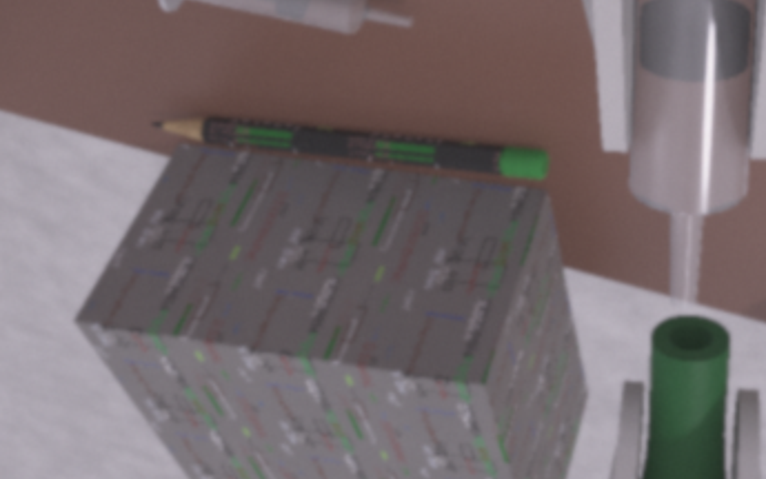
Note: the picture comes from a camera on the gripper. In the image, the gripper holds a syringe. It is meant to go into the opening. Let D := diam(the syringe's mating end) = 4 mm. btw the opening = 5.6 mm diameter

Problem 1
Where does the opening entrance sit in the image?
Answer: (690, 337)

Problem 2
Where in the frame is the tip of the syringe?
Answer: (683, 301)

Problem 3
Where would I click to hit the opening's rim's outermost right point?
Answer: (713, 338)

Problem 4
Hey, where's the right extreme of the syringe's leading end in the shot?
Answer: (695, 302)

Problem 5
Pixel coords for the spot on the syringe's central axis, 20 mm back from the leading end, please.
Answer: (689, 158)

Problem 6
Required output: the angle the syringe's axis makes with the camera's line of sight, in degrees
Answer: 56.6

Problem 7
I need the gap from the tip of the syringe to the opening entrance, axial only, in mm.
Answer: 3.9

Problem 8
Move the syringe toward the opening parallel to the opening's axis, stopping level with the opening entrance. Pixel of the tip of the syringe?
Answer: (682, 328)

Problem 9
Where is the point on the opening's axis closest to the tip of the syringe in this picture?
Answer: (692, 310)

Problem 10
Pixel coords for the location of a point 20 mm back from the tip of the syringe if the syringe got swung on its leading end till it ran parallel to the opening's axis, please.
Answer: (689, 158)

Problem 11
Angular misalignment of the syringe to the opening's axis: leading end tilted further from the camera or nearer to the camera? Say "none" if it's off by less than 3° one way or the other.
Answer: none

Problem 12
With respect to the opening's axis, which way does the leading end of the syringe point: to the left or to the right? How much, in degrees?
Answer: 0.0°

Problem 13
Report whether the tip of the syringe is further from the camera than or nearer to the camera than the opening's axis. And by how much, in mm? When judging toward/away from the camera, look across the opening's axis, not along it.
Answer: 1.9 mm further
